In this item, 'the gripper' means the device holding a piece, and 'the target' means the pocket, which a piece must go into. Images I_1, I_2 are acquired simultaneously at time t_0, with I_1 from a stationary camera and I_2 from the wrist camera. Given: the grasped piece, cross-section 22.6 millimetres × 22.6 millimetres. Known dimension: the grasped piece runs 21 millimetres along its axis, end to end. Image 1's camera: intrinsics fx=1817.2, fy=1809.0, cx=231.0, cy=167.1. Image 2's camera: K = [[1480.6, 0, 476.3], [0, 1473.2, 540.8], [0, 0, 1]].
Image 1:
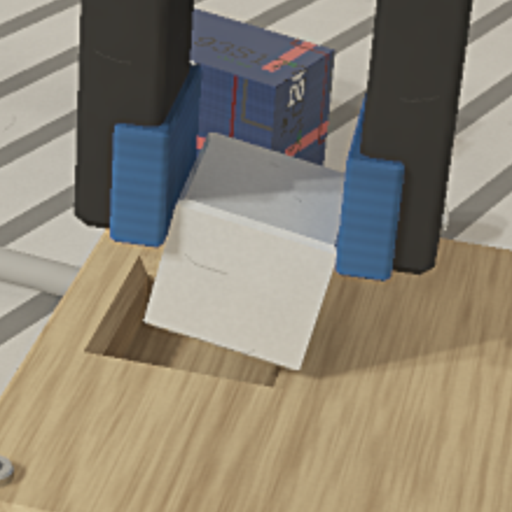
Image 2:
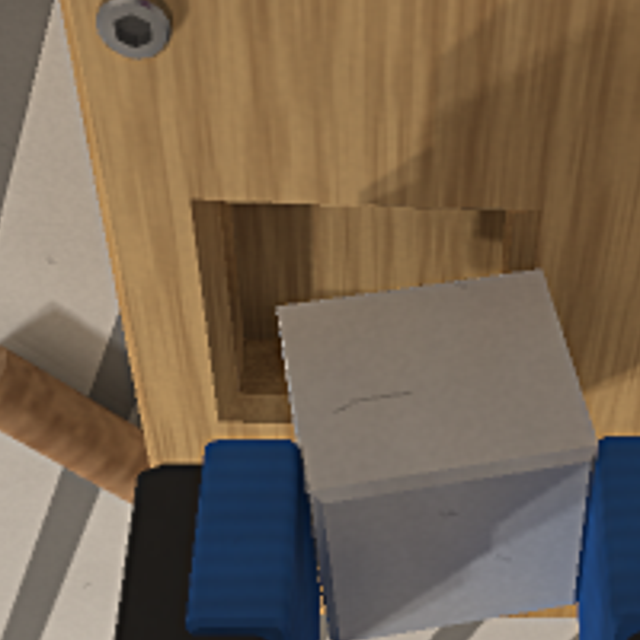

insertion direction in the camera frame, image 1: [-0.07, 0.89, 0.46]
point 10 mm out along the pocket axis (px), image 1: (211,259)
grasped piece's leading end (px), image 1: (234,309)
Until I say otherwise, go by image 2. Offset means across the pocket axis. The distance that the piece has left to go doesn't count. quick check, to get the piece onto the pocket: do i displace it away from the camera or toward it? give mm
toward the camera, 1.9 mm
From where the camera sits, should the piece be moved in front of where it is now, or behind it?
in front
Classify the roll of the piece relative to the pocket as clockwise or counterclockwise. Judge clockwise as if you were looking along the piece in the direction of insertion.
counterclockwise
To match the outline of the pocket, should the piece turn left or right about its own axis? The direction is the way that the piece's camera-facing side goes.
right
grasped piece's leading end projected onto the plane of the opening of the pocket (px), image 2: (412,340)
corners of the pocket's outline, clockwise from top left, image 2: (216,217), (515,227), (494,416), (237,409)
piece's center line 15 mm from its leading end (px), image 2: (444,499)
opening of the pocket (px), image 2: (366,325)
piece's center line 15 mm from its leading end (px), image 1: (260,223)
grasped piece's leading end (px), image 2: (412,369)
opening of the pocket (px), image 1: (207,318)
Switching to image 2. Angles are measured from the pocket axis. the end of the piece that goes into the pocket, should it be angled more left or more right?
right
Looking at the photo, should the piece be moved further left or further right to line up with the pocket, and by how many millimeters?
Further left, 4.2 mm
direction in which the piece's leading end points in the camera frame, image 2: [-0.20, -0.81, 0.55]
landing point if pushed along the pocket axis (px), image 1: (232,329)
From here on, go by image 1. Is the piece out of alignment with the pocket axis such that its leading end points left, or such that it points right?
left
